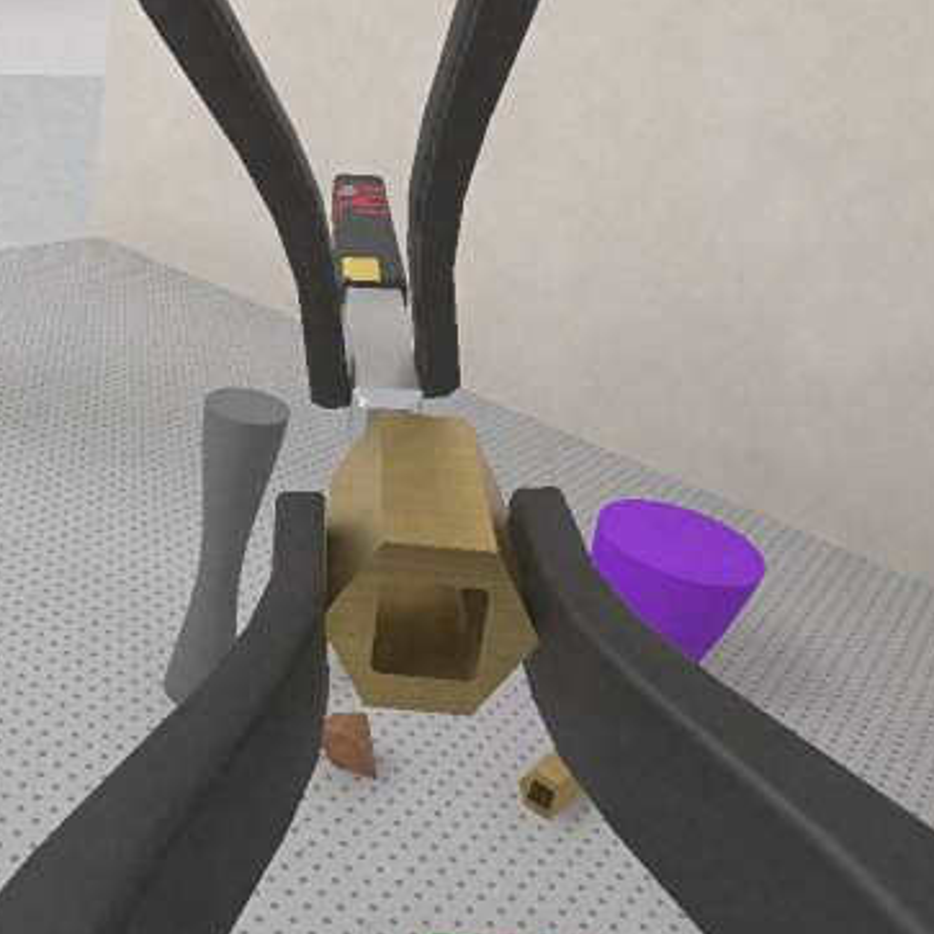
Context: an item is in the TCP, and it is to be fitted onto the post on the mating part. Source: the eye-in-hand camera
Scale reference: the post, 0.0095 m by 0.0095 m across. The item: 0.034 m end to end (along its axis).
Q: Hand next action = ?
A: Swing the item's rear end 3° away from the viewer, pivoting on its leading end. Shift the item 3 mm to the left. Then guide it straight on.
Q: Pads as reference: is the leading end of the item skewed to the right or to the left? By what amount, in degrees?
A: right, 3°
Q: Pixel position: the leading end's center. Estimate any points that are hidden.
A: x=415, y=483
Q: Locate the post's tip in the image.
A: x=386, y=427
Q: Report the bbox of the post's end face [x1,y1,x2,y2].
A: [355, 399, 418, 455]
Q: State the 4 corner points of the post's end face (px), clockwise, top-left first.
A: x=359, y=399, x=418, y=402, x=412, y=455, x=355, y=452
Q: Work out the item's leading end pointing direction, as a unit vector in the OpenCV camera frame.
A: [0.07, -0.41, 0.91]
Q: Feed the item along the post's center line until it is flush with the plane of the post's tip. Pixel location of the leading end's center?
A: x=405, y=423
